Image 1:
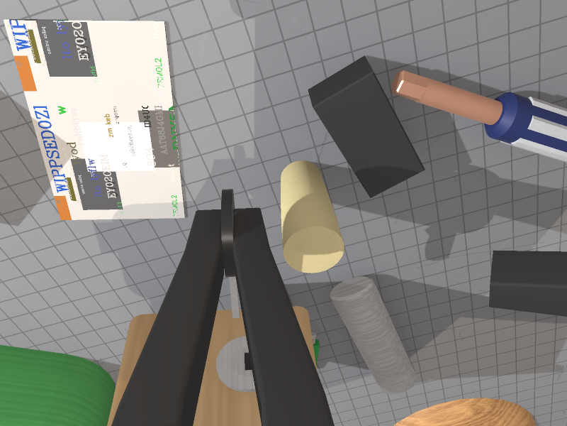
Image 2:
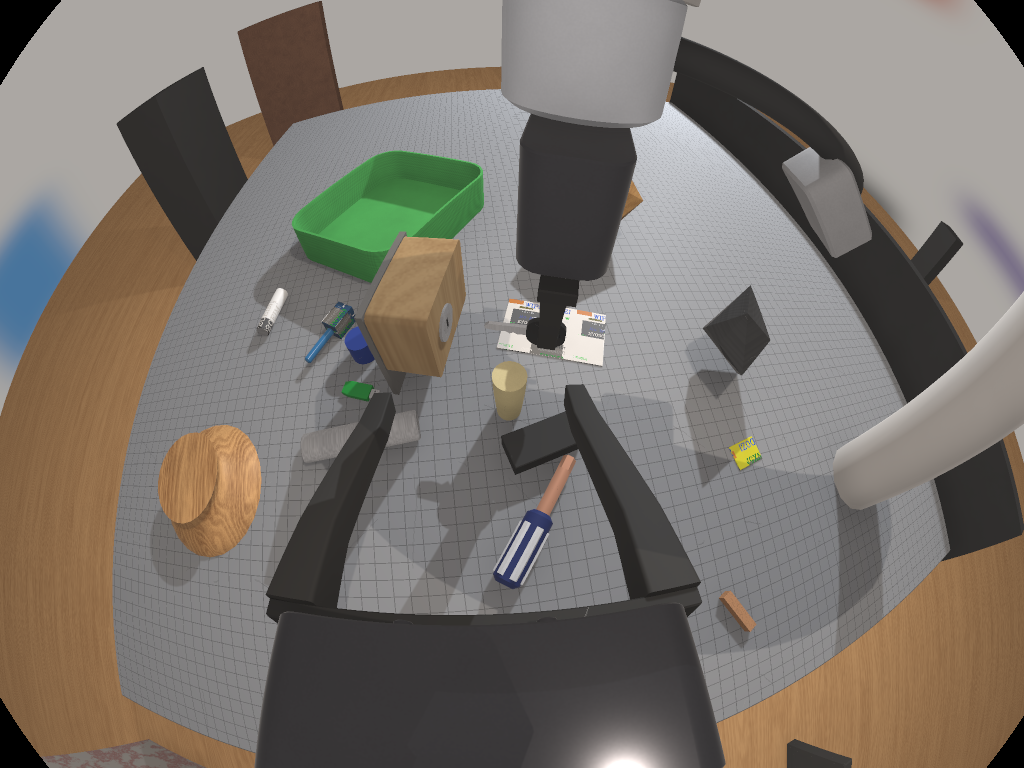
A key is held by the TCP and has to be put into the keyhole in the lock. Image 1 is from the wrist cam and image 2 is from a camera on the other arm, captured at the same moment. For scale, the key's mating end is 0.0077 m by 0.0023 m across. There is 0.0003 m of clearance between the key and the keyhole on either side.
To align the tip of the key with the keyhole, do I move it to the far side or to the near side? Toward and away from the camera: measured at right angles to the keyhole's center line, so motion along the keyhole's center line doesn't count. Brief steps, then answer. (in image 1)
Image 1: leading end at (236, 315), keyhole at (248, 361)
Image 2: leading end at (484, 325), keyhole at (447, 322)
Let g be the gap along the axis, d the offset away from image 1's camera, and s the offset to the right in image 1
s ≈ -3.2 mm
In image 1 it looks 16.3 mm out along the axis: 0.61 g + 0.8 d + 0.01 s = 16.3
In image 2 it looks 23.8 mm out along the axis: 0.97 g + 0.21 d - 0.14 s = 23.8
Solving: g = 23.5 mm, d = 2.5 mm
=> near side
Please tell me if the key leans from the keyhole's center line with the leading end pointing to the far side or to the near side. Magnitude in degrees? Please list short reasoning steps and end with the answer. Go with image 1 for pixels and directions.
Leading end at (236, 315)
50 mm back along its center line: (227, 206)
If it were straight, that would be at (227, 203)
The difference has a component of 2.5 px to the near side
At about 1.91 px/mm, that's 2.5 / 1.91 = 1.3 mm
Its back end leans asin(1.3 / 50) = 1° that way, so its leading end points to the far side
=> far side, 1°
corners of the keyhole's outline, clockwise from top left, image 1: (244, 352), (251, 352), (252, 369), (244, 370)
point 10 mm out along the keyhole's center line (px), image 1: (247, 344)
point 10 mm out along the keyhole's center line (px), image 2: (462, 324)
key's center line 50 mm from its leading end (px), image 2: (562, 334)
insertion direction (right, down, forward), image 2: [-0.99, -0.14, 0.05]
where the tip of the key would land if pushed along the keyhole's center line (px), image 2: (449, 321)
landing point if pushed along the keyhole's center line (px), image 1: (239, 356)
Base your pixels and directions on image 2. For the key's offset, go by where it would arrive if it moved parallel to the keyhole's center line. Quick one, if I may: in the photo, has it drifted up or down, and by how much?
Up, 1.2 mm
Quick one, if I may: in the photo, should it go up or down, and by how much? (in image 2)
Down, 1.2 mm
